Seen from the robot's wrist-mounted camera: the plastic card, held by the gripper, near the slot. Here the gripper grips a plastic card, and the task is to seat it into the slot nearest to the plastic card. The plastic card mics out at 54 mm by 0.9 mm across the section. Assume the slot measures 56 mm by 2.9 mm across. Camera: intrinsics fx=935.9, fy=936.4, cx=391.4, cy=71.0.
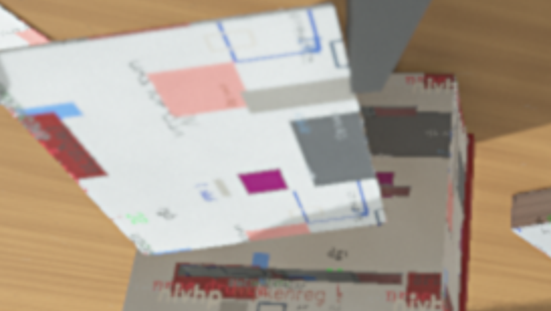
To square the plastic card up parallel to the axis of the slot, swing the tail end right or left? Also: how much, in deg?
Left, 4 deg
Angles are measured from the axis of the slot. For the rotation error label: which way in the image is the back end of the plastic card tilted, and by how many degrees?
Right, 4°
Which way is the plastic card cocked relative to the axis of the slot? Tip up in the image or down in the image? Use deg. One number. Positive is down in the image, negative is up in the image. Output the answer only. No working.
-1
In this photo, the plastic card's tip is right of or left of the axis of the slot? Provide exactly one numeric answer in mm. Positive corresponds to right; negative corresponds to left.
0.2
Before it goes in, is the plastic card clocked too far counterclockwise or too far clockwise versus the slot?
counterclockwise
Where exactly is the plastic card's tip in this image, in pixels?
[265, 237]
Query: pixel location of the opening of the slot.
[288, 274]
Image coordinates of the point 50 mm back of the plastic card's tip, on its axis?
[209, 139]
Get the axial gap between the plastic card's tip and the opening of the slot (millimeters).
21.6 mm
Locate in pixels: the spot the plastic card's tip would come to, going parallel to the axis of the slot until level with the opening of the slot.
[289, 268]
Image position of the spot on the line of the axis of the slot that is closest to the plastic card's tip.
[264, 243]
